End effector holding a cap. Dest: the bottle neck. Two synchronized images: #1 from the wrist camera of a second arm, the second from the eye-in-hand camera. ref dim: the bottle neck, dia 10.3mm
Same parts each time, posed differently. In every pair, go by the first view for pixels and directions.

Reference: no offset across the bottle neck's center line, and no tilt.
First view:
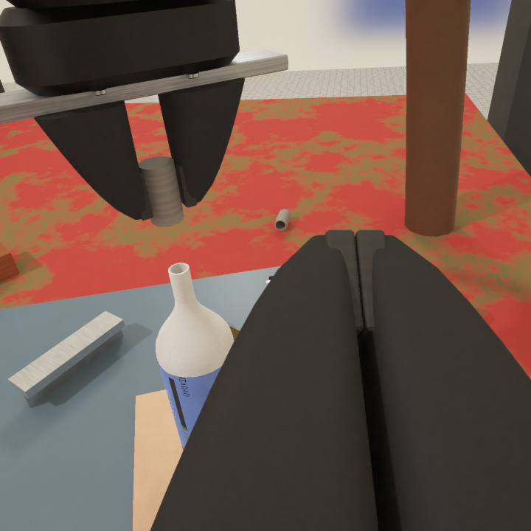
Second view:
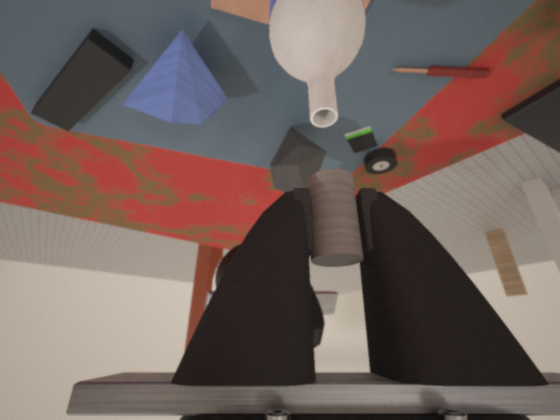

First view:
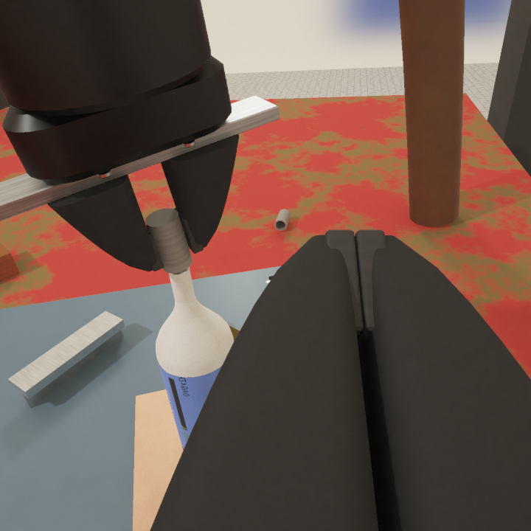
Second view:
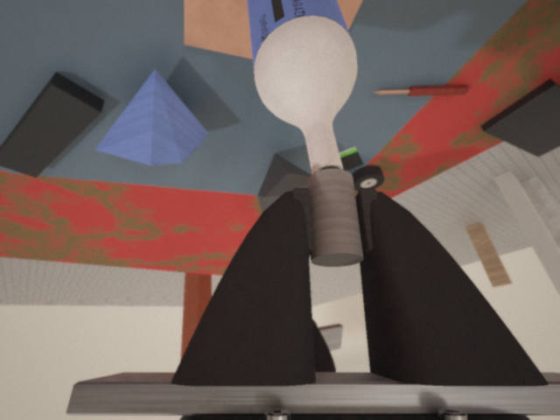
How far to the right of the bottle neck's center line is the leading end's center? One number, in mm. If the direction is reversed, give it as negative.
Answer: 0.0
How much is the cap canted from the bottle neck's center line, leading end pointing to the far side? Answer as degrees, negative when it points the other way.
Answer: 4
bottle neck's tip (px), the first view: [178, 268]

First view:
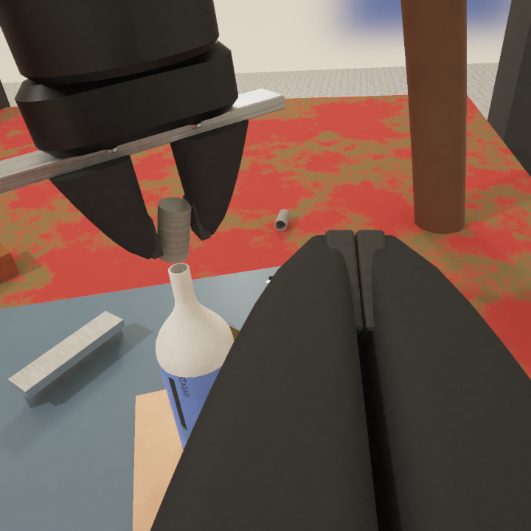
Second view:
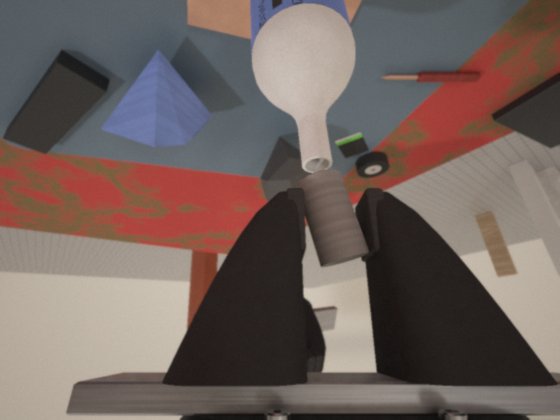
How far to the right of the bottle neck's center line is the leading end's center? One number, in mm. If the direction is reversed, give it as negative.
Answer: -1.3
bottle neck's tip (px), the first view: [178, 268]
